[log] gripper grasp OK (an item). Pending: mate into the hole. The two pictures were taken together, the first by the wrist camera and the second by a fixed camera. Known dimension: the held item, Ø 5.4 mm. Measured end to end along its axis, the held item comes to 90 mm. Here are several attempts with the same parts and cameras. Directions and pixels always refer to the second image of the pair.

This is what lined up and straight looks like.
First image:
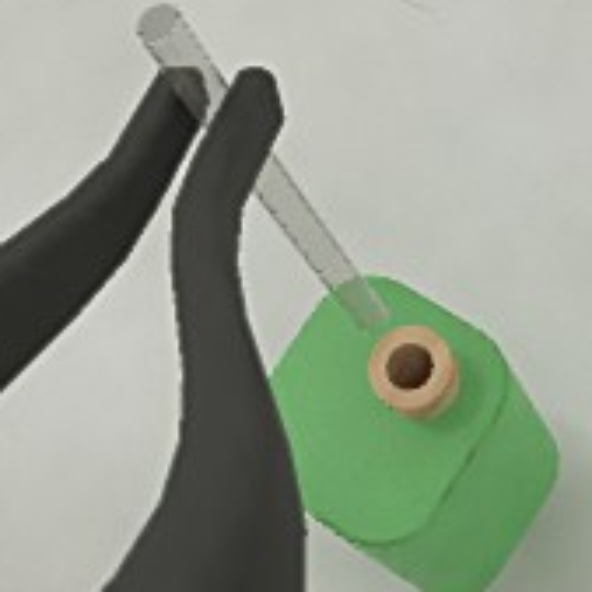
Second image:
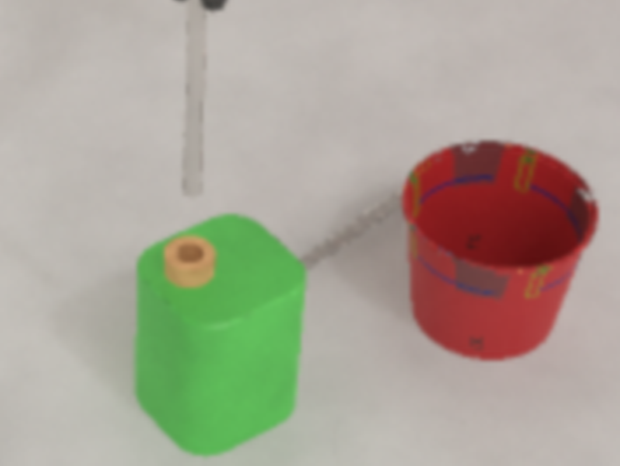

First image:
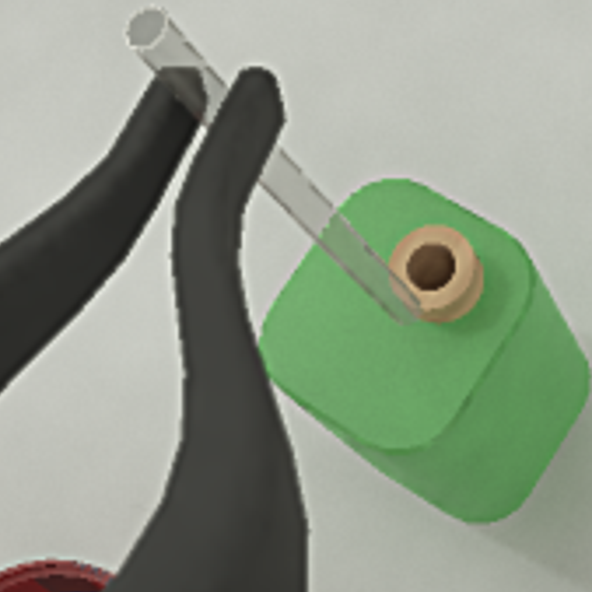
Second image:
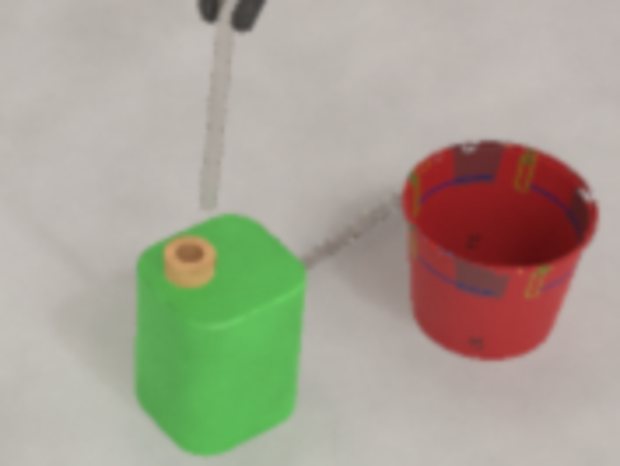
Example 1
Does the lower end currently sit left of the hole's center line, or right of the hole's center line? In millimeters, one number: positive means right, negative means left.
4.8

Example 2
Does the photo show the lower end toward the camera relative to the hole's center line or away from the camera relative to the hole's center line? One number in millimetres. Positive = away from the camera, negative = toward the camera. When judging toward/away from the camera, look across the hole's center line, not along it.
10.2

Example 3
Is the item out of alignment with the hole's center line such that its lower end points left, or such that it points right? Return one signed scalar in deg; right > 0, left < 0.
-2.6

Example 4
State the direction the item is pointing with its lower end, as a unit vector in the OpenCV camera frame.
[-0.08, 0.73, 0.67]
